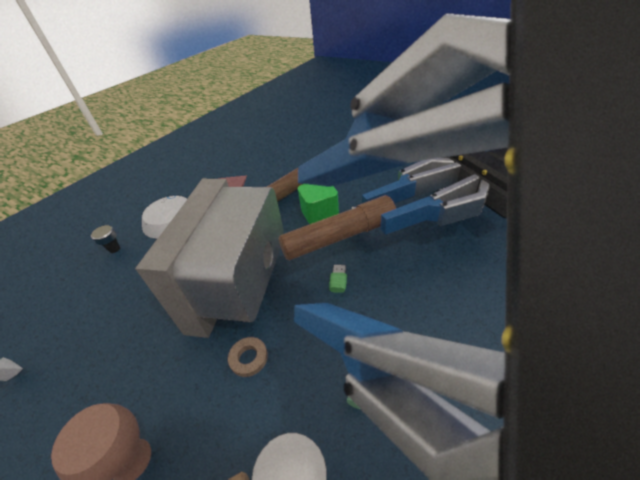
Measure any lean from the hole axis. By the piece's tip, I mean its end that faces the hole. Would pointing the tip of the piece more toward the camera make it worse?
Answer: Yes

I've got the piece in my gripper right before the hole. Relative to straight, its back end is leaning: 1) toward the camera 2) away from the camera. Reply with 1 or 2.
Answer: 2

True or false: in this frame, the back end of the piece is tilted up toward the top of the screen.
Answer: True

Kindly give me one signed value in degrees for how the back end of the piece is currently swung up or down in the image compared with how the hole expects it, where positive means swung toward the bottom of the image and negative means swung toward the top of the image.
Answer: -24°

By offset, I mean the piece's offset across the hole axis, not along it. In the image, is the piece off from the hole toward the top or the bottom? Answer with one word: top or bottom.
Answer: top

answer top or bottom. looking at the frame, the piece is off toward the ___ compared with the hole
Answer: top
